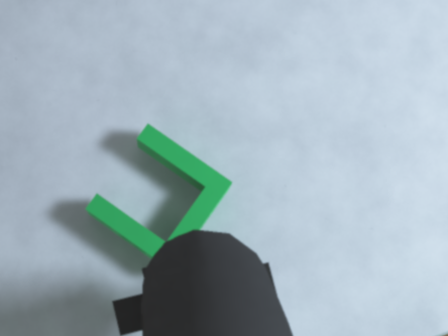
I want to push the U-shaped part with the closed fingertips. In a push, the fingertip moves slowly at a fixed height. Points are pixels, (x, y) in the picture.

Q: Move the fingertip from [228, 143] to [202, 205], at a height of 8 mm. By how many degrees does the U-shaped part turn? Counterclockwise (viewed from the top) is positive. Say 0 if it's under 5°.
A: -17

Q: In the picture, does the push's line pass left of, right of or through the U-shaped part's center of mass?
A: Right of it

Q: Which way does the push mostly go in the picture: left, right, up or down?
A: down
